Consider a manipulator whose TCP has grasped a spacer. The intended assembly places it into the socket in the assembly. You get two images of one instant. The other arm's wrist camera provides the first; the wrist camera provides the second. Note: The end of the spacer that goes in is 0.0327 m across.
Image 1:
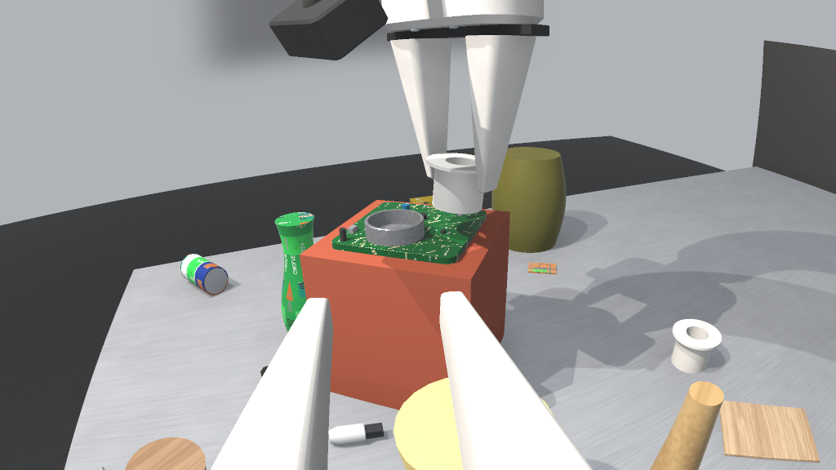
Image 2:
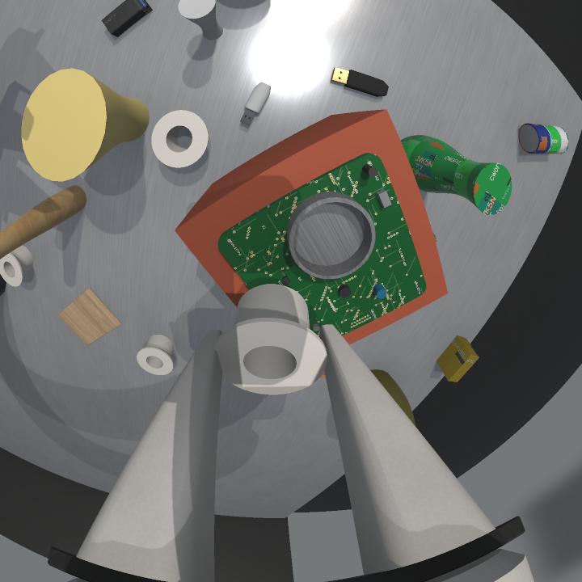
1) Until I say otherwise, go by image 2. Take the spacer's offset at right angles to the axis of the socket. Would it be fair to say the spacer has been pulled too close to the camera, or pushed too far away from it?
pushed
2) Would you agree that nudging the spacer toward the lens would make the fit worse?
No
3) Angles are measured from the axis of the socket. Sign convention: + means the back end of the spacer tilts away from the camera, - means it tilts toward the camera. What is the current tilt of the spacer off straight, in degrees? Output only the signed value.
+3
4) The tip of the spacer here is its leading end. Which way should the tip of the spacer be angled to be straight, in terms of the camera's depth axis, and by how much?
Away from the camera, 3°
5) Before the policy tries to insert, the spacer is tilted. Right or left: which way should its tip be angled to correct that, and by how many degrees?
Left, 5 degrees
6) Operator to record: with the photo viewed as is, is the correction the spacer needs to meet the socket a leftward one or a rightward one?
Rightward
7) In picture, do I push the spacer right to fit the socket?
Yes
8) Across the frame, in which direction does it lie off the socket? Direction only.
left
